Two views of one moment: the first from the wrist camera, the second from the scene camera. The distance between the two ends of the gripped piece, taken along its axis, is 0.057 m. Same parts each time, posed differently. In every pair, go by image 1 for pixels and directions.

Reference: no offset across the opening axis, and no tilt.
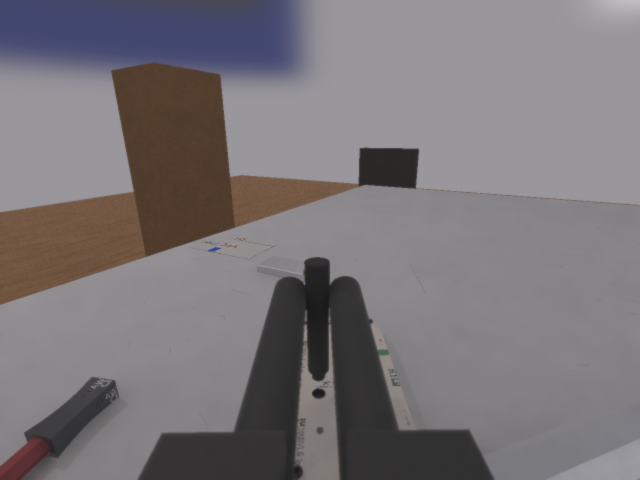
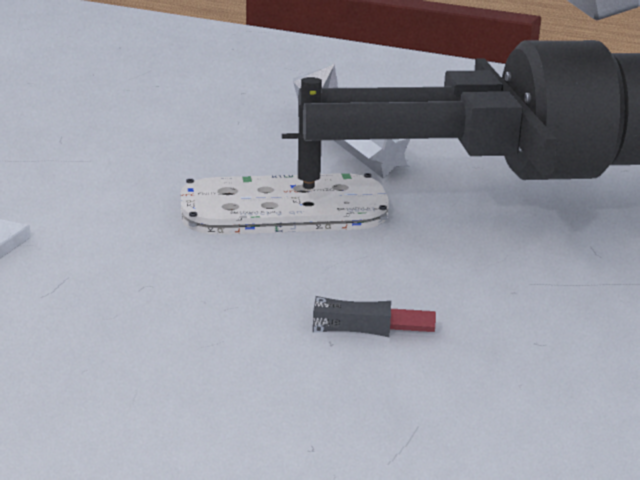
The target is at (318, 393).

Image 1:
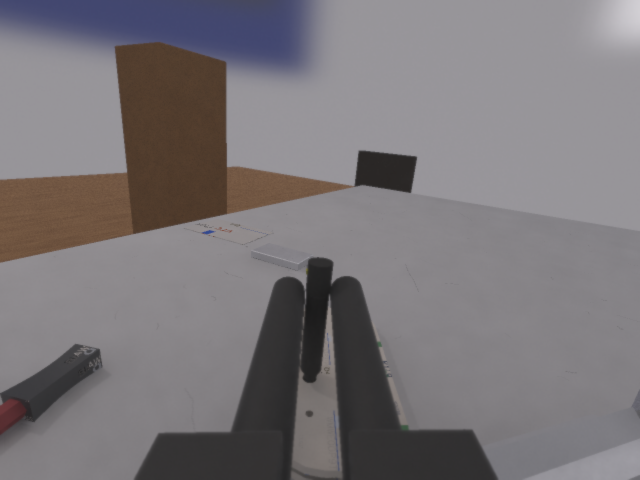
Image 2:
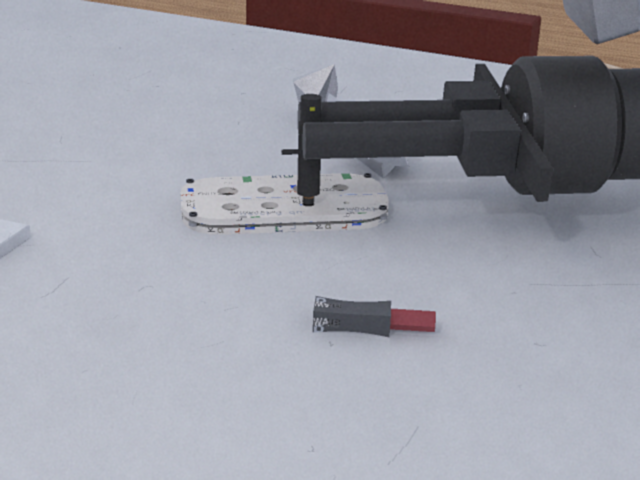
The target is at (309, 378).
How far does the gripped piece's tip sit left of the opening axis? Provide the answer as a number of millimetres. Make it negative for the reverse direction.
-0.1
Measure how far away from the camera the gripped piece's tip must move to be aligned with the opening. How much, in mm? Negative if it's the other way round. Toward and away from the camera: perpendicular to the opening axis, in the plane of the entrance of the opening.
-0.1
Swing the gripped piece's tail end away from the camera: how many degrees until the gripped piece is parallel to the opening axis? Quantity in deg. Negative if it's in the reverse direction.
0

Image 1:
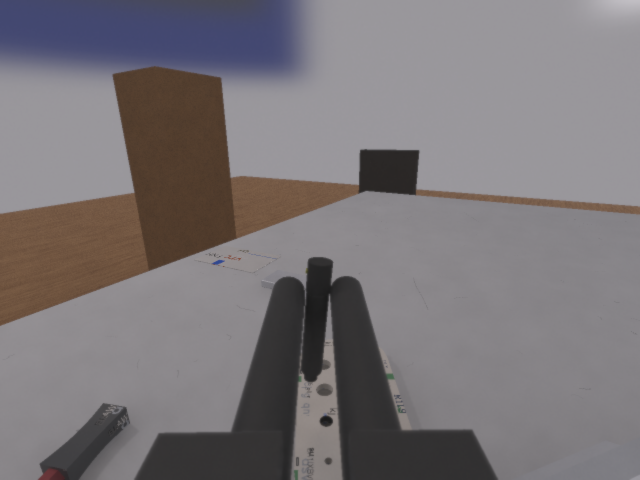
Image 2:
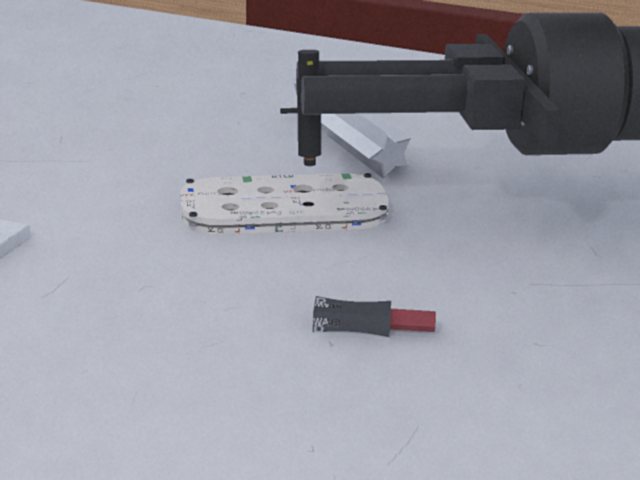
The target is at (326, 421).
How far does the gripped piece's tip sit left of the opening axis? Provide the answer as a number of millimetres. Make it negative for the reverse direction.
+7.1
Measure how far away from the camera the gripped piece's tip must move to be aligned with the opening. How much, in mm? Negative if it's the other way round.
-0.6
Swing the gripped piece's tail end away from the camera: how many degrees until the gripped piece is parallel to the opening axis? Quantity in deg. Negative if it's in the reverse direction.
-1

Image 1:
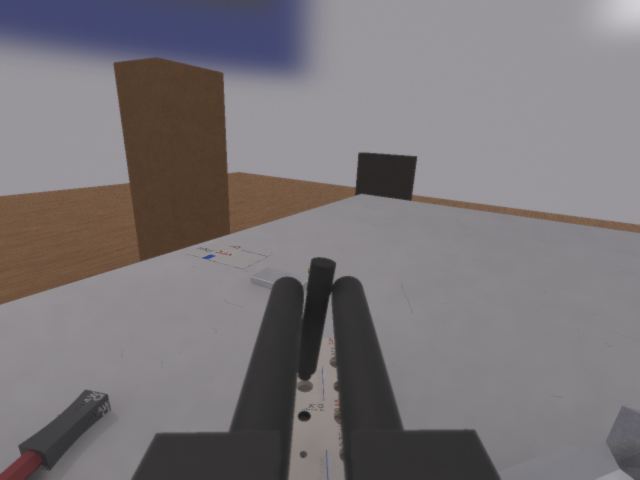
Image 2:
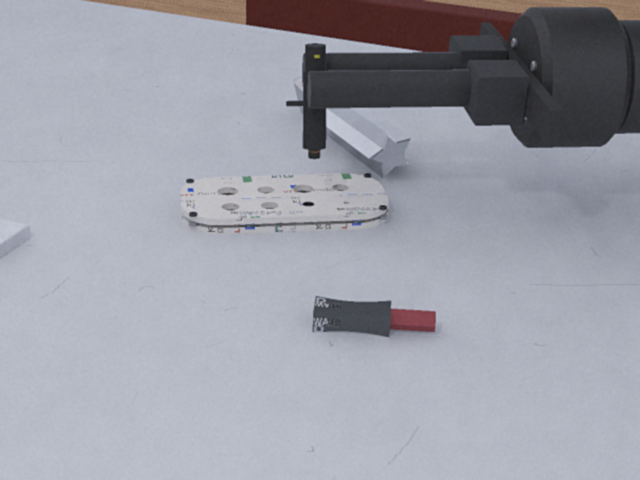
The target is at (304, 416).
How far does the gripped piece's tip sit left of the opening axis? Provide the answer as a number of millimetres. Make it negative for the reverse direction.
+0.6
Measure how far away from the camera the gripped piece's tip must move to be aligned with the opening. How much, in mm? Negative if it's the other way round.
+2.3
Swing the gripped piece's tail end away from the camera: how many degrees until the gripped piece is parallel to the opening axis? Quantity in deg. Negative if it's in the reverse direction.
0
